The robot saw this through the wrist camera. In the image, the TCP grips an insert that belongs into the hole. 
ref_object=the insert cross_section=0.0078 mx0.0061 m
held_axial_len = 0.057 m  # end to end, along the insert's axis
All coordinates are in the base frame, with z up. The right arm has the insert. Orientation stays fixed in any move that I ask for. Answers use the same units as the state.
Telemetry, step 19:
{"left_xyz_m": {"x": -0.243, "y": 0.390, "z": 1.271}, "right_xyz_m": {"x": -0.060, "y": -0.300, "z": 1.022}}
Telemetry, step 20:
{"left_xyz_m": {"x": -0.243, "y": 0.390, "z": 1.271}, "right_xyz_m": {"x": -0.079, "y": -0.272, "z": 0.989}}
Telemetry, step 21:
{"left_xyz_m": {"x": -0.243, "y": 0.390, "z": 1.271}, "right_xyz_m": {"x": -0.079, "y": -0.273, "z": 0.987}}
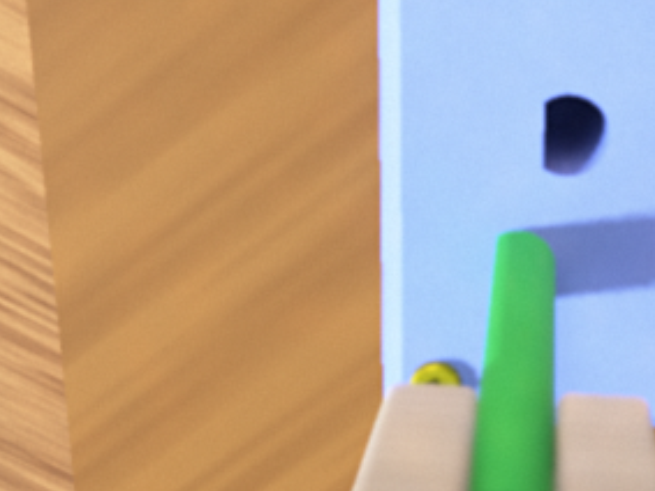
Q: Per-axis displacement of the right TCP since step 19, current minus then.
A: {"x": -0.019, "y": 0.027, "z": -0.035}
